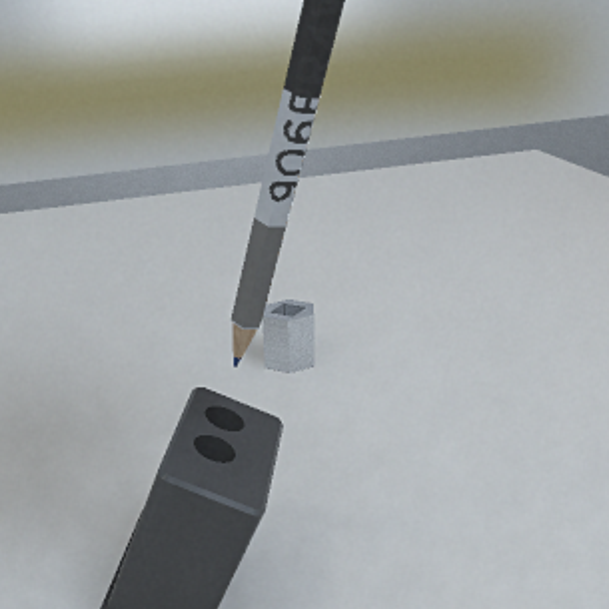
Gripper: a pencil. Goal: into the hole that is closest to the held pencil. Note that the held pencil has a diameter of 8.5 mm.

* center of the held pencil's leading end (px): (235, 365)
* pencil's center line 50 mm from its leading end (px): (278, 187)
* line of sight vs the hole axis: 58°
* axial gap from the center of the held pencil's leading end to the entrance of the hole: 25.5 mm
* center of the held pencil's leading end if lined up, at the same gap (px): (246, 372)
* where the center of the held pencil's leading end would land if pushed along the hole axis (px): (204, 442)
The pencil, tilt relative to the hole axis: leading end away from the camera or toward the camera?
away
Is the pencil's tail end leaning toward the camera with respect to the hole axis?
yes
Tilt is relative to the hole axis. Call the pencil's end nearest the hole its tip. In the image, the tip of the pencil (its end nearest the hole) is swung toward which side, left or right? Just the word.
right
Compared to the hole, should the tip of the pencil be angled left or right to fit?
Left.
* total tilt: 13°
